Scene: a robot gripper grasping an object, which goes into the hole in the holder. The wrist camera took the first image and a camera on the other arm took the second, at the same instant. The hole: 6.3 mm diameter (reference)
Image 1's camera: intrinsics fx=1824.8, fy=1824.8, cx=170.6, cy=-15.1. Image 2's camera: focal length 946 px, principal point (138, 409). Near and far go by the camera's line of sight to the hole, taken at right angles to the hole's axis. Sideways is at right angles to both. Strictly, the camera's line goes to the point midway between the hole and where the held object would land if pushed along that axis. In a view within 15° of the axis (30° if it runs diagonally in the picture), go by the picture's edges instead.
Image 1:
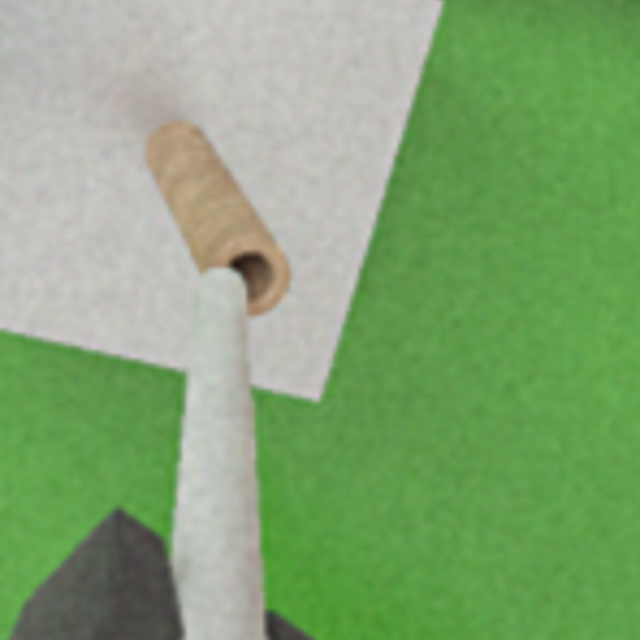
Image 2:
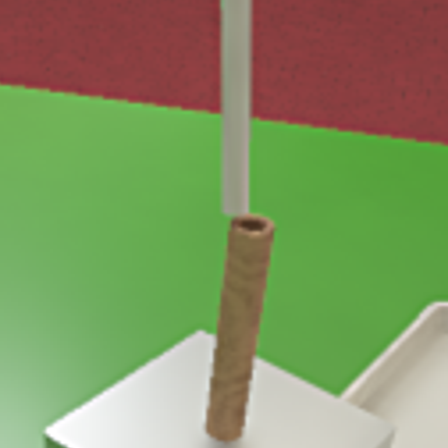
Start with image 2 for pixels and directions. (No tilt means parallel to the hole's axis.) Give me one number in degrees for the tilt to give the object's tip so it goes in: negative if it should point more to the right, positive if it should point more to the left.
+7°
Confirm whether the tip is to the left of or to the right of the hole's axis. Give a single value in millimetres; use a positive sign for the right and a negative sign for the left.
-4.1
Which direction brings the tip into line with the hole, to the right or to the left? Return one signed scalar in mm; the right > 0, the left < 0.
+4.1
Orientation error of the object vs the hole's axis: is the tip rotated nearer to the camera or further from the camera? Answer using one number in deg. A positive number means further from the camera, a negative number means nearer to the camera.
-11
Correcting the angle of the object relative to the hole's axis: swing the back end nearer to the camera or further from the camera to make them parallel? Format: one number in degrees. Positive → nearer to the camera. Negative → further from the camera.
+11
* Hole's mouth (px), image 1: (250, 278)
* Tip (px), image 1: (221, 292)
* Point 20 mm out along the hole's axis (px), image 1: (282, 335)
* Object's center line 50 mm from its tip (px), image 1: (219, 390)
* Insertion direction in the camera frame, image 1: [-0.14, -0.16, 0.98]
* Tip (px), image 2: (235, 211)
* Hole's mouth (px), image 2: (252, 223)
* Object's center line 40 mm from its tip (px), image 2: (235, 23)
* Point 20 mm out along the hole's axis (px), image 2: (264, 139)
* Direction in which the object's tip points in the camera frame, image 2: [0.05, 0.89, 0.45]
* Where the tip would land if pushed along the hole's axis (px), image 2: (234, 221)
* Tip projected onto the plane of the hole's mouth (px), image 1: (217, 286)
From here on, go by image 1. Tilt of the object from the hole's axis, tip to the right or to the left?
Right
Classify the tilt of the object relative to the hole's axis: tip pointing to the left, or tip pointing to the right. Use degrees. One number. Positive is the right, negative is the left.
+5
